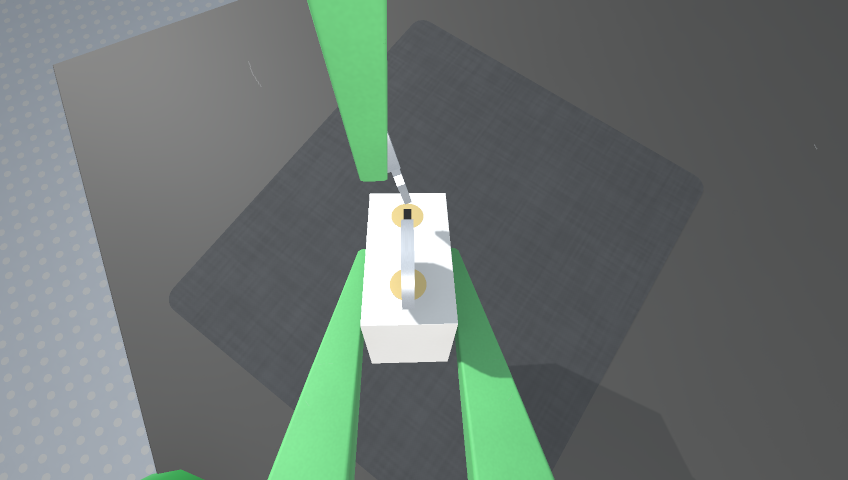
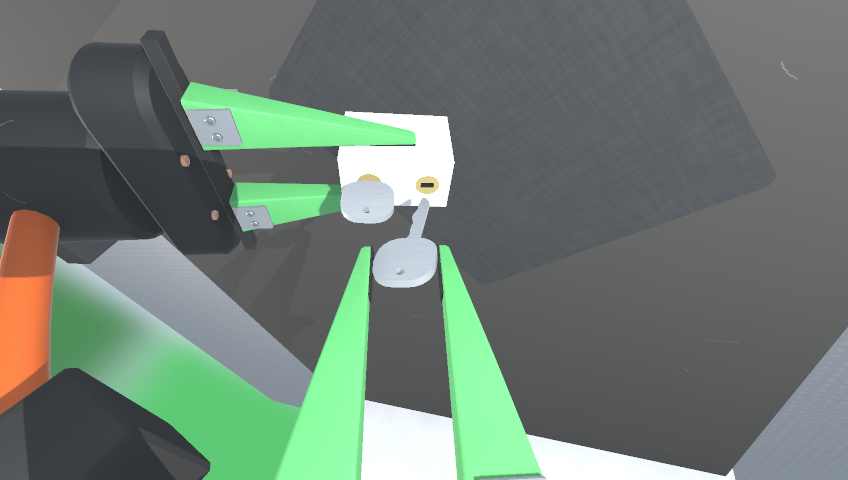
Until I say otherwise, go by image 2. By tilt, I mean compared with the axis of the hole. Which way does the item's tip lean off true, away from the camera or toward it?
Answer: Away
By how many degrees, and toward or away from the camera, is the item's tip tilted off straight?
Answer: 12 degrees, away from the camera.
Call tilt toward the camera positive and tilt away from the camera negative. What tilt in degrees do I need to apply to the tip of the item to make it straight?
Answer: +12°
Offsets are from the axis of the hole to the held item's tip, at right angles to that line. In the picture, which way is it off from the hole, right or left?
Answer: left
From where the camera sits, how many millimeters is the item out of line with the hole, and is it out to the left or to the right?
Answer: 2.0 mm, to the left
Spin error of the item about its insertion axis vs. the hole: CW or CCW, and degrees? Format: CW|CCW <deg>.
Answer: CCW 15
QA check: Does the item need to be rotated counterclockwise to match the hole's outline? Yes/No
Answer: No
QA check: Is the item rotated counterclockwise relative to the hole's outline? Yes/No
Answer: Yes
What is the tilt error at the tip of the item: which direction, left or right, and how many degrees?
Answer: Right, 12°
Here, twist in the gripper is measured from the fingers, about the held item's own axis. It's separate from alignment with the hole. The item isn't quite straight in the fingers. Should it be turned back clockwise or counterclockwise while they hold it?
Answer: It should be turned back clockwise, 11 degrees.
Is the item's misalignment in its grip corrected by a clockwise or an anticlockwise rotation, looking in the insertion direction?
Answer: Clockwise
